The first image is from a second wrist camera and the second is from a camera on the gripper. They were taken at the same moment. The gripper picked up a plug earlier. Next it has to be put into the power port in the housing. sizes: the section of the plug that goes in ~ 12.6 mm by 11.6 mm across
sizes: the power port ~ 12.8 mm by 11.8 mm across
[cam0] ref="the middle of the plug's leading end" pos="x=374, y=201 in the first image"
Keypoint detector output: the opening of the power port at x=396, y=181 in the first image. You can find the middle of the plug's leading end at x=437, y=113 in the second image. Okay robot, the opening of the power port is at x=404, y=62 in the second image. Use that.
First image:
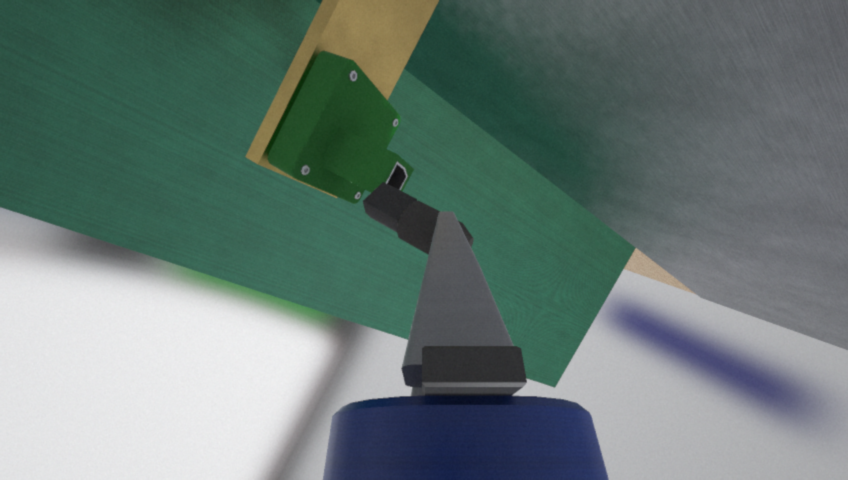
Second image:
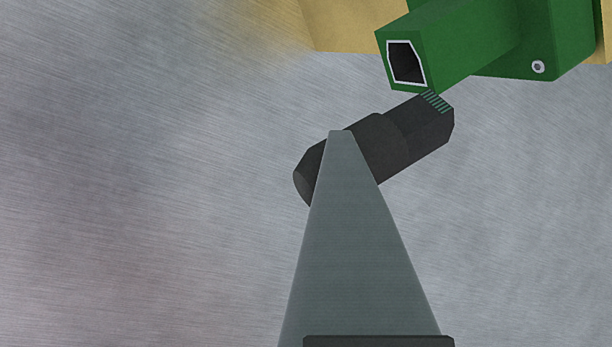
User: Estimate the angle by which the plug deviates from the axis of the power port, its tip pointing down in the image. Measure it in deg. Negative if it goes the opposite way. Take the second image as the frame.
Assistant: 2
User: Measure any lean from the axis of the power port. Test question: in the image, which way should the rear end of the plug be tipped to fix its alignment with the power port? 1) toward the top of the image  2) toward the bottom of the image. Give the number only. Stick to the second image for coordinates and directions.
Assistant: 2
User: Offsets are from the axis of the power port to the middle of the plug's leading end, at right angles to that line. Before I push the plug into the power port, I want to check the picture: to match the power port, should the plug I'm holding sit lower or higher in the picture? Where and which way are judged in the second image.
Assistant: higher
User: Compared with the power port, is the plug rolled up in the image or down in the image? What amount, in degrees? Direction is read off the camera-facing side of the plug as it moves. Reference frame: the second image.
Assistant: 34° down
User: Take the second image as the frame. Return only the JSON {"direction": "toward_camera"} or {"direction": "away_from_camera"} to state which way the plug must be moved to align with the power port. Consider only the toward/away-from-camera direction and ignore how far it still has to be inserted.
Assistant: {"direction": "away_from_camera"}
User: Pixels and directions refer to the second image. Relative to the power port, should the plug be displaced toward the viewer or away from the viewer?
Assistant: Away from the viewer
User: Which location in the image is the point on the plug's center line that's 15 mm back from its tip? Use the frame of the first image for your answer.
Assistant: x=404, y=217
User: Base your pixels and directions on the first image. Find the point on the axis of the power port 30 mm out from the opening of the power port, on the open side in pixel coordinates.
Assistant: x=452, y=209
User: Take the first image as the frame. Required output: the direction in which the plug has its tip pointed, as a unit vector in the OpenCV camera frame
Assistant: [-0.82, -0.46, 0.33]
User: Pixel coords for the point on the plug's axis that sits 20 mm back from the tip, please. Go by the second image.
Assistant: x=379, y=146
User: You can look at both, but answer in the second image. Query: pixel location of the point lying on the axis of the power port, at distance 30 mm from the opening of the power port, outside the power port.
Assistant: x=318, y=112
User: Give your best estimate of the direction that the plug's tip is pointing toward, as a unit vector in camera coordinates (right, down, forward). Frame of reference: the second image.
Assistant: [0.82, -0.47, 0.32]
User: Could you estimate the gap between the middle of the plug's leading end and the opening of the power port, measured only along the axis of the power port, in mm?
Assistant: 3.0
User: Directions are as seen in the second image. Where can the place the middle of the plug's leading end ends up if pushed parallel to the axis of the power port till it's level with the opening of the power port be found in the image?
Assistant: x=445, y=107
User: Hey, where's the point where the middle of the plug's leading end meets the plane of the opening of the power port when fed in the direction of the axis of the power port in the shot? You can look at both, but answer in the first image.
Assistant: x=369, y=198
